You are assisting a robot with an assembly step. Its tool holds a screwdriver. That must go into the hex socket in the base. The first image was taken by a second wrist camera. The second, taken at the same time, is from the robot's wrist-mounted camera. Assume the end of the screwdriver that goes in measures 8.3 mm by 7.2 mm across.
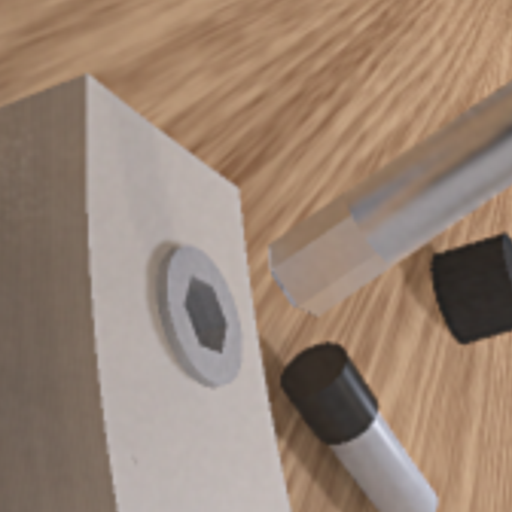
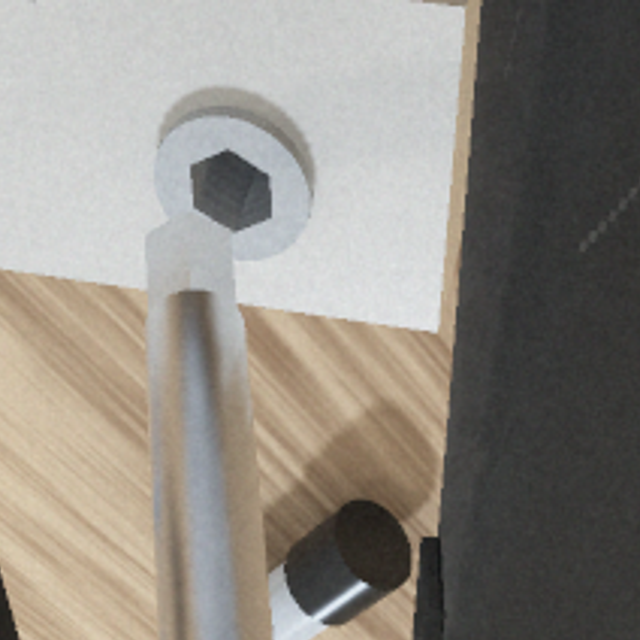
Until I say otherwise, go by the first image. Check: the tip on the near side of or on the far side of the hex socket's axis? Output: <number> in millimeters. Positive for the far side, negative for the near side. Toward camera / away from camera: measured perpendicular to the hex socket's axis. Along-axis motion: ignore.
-3.4
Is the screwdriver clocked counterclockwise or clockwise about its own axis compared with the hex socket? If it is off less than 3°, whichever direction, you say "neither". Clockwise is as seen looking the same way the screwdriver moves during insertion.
neither
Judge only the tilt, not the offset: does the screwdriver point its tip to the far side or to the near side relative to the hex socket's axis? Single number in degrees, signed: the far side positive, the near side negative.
-6
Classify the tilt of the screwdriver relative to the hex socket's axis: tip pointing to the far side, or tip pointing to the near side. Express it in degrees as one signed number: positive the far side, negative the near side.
-6
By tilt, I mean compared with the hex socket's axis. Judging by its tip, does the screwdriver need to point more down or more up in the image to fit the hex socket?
up
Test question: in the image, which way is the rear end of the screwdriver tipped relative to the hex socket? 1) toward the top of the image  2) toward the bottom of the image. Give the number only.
1
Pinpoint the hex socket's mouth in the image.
(206,314)
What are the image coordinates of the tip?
(289,283)
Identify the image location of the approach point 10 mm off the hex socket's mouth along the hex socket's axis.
(287,291)
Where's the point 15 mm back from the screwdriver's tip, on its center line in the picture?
(411,199)
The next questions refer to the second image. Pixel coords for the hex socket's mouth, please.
(231,192)
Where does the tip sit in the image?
(189,249)
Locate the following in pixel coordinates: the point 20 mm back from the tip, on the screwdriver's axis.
(200,421)
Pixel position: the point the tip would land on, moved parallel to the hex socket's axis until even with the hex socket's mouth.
(223,157)
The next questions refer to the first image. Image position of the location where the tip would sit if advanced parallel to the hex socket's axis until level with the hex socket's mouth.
(189,312)
